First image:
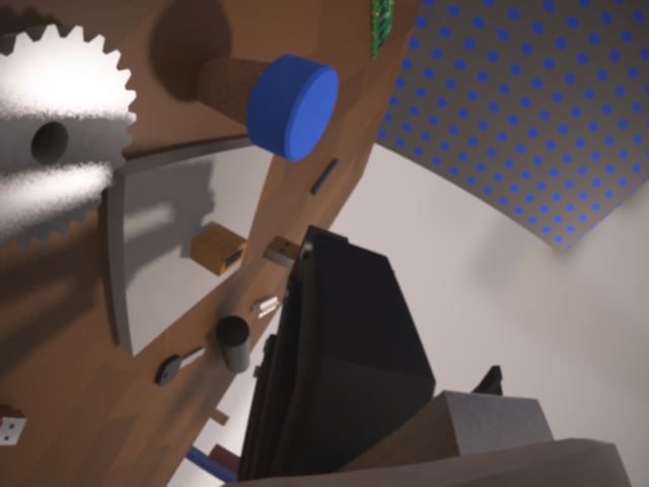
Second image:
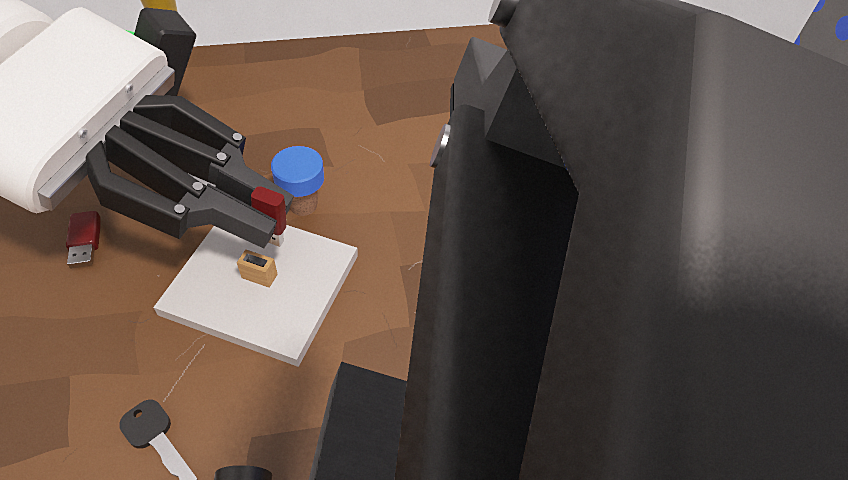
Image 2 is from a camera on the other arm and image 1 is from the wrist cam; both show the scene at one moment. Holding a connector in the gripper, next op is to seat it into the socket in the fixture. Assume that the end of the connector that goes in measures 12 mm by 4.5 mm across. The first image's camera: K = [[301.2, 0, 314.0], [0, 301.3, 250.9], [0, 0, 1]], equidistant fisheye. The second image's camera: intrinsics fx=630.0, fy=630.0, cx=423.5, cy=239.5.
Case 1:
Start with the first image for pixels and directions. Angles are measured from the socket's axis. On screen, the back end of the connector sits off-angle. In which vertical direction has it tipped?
Up
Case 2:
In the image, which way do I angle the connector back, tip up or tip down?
Tip up
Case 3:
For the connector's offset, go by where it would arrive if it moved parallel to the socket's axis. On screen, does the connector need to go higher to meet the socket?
No
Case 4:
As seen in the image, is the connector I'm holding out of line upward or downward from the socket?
upward
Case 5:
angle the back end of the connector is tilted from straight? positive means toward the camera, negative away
-3°
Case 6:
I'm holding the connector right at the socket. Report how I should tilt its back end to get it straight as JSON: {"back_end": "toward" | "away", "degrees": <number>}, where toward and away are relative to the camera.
{"back_end": "toward", "degrees": 3}
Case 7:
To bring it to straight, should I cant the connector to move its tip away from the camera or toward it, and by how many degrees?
Tip away from the camera, 3°
